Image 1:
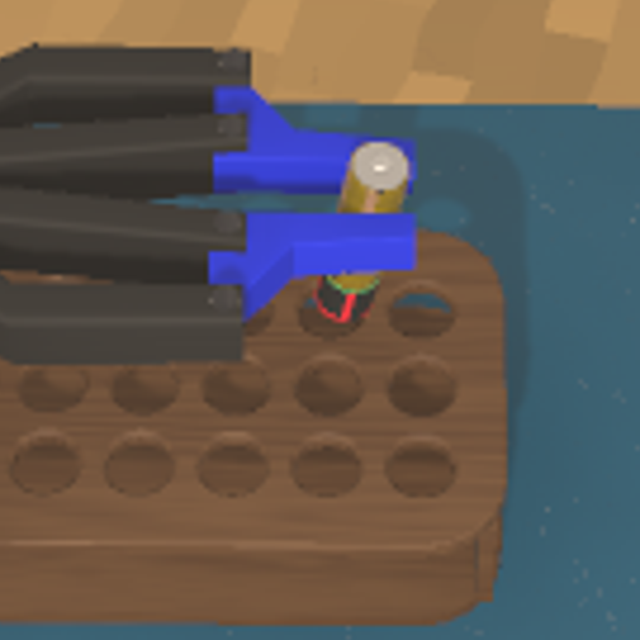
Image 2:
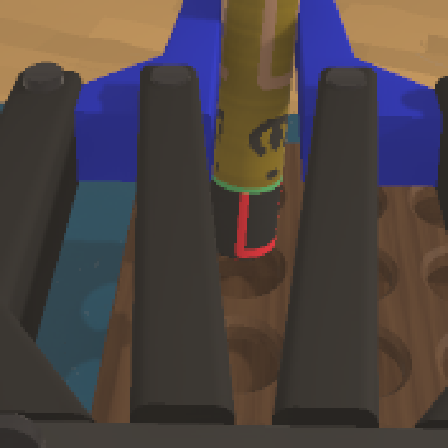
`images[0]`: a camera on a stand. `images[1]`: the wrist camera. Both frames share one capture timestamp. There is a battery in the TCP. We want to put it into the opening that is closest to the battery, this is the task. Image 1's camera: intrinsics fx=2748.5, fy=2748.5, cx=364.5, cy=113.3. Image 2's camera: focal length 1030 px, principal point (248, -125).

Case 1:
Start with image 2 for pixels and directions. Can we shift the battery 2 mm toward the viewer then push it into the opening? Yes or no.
No. Swing the battery's top 3.3° to the left and 8.2° toward the viewer, pivoting on its tip. Then make that move, and guide it straight in.
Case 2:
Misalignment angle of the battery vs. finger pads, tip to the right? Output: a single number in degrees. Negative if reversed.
-4.3
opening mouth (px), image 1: (330, 307)
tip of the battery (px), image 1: (343, 298)
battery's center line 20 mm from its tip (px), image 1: (359, 240)
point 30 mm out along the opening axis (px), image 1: (329, 211)
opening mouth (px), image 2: (241, 265)
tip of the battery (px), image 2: (240, 241)
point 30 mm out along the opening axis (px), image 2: (247, 91)
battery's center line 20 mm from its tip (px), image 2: (251, 117)
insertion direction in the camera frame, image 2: [-0.03, 0.94, 0.35]
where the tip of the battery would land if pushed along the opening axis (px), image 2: (239, 254)
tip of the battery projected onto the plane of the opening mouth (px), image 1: (344, 305)
